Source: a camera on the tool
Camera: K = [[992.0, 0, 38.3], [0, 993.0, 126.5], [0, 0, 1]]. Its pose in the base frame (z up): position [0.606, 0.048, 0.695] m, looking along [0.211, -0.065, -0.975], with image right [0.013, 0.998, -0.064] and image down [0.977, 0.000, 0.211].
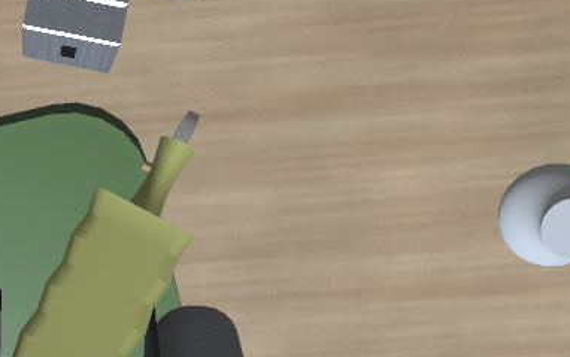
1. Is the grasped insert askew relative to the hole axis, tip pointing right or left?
Right
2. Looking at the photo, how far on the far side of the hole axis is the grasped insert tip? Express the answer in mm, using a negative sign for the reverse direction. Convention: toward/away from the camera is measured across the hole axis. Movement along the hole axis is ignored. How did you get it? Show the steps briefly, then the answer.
Tip at [192, 116], hole at [68, 52]
Gap along the axis ≈ 9.3 mm
Pushed straight in, it lands at [203, 55]
Its miss has a component of 20.7 px to the near side
Scale that way ≈ 1.59 px/mm
Offset = 20.7 / 1.59 = 13.0 mm
Answer: -13.0
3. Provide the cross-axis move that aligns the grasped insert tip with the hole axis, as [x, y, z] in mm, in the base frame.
[1.3, -20.2, -13.2]
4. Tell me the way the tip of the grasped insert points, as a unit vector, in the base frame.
[-0.81, 0.46, -0.37]
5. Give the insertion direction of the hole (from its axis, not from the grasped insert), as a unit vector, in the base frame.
[-0.91, 0.18, -0.37]
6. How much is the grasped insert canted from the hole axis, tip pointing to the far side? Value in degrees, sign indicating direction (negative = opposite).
+2
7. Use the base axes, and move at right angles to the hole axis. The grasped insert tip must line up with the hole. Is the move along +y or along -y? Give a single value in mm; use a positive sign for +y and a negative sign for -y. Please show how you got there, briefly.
Move right ≈ -20.4 mm, along [0.18, 0.98, 0.05]
Move to the far side ≈ 13.1 mm, along [0.37, -0.02, -0.93]
y: -20.4 × 0.98 + 13.1 × -0.02 = -20.3 mm
Answer: -20.3
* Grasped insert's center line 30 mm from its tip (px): [97, 302]
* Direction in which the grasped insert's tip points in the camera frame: [0.47, -0.87, 0.16]
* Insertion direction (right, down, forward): [0.19, -0.97, 0.15]
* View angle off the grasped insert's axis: 76°
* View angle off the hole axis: 77°
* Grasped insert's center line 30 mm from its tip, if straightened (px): [156, 323]
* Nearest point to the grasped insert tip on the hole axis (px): [57, 107]
